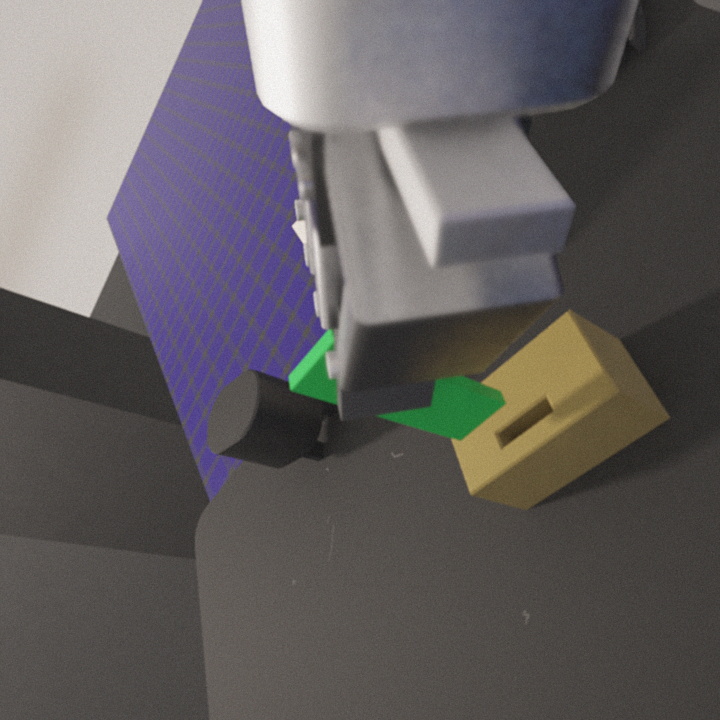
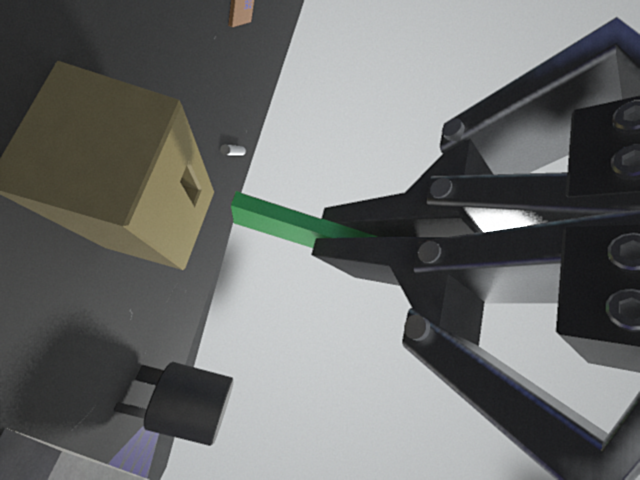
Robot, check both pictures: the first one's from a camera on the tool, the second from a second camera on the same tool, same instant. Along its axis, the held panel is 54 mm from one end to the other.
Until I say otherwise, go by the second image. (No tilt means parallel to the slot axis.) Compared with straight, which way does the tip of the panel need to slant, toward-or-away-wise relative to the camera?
Away from the camera
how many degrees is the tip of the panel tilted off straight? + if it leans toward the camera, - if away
+2.1°
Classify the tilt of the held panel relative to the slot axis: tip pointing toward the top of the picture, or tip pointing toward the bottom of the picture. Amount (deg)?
0.9° up
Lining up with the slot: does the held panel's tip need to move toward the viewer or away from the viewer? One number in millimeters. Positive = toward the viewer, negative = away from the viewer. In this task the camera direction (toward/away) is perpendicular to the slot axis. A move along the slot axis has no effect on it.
+4
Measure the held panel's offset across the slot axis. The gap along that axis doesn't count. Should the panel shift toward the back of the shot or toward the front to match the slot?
Toward the front
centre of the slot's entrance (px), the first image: (523, 422)
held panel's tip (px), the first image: (481, 416)
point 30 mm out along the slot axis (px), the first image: (447, 391)
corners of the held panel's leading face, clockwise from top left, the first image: (456, 428), (501, 391), (507, 403), (461, 441)
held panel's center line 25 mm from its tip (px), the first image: (410, 392)
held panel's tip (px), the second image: (234, 208)
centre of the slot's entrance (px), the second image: (192, 186)
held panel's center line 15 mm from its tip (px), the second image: (284, 224)
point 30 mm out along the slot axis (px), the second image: (297, 218)
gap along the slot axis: 12 mm
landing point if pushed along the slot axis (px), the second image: (193, 196)
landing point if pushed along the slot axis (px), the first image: (509, 427)
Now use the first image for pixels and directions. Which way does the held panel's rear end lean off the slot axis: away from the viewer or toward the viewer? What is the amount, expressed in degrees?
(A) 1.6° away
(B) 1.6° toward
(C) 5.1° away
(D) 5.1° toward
A
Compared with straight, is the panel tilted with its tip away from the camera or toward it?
It's tilted with its tip toward the camera.
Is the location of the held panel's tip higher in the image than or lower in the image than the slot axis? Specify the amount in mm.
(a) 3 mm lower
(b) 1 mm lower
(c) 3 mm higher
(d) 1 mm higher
a
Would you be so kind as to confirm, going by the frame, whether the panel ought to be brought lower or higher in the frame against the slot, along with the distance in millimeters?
Higher, 3 mm
